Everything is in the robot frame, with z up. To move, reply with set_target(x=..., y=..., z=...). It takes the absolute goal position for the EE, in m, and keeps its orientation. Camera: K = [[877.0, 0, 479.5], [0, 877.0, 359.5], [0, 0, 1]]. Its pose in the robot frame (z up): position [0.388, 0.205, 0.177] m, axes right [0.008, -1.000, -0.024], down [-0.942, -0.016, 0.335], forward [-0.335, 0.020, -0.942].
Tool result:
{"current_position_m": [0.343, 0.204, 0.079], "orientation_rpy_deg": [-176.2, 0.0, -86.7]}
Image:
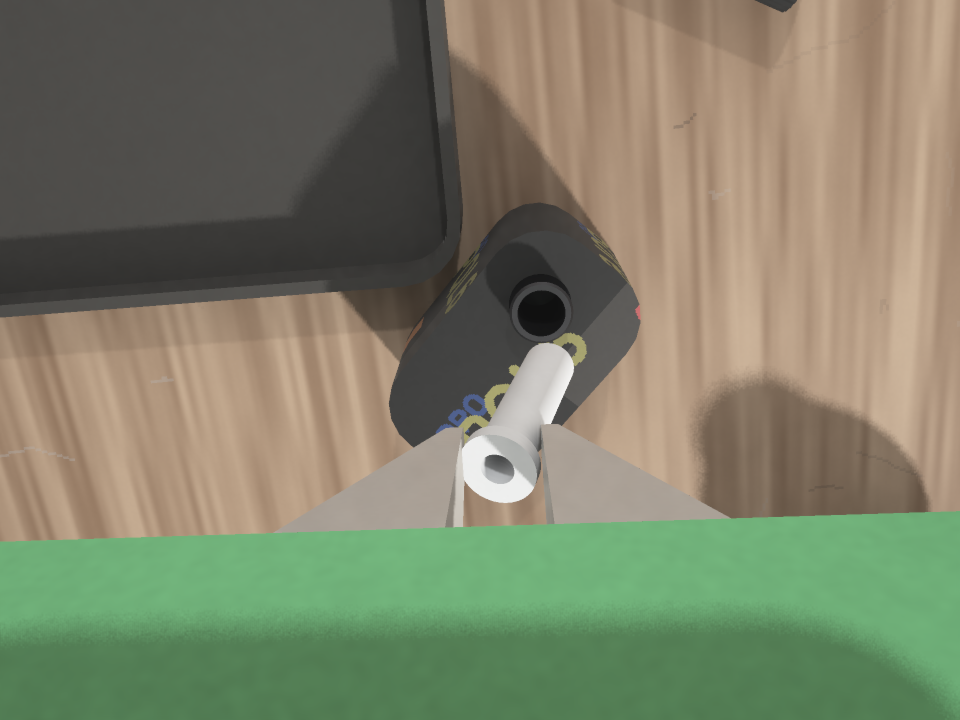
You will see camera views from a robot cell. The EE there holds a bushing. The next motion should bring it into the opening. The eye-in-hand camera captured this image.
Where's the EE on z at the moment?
0.079 m
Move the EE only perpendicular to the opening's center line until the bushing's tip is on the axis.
set_target(x=0.343, y=0.204, z=0.079)
